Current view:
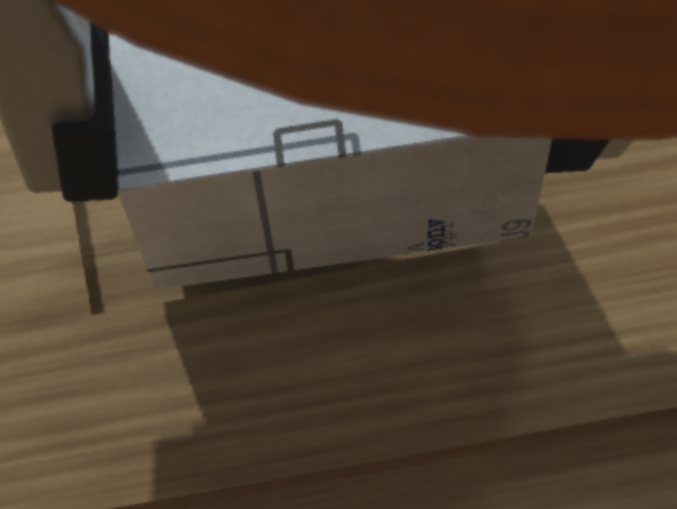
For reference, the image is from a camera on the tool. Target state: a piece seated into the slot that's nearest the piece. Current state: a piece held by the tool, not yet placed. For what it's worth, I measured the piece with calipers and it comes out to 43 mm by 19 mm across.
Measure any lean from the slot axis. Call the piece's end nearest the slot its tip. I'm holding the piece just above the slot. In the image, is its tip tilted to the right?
Yes
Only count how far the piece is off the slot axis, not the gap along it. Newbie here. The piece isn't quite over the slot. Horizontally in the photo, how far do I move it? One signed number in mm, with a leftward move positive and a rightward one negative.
+6.1 mm
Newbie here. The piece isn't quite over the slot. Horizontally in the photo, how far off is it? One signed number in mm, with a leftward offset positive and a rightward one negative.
-6.1 mm
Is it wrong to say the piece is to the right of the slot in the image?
No
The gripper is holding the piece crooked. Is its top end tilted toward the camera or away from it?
toward
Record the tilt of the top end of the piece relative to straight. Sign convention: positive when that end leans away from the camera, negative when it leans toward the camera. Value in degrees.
-3°
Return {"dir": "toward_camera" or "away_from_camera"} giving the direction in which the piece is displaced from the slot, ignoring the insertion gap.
{"dir": "toward_camera"}
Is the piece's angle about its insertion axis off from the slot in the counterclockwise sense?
No.
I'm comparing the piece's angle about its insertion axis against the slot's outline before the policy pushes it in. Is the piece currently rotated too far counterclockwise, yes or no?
No.
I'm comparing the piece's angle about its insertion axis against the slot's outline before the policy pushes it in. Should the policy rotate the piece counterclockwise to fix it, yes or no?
Yes.
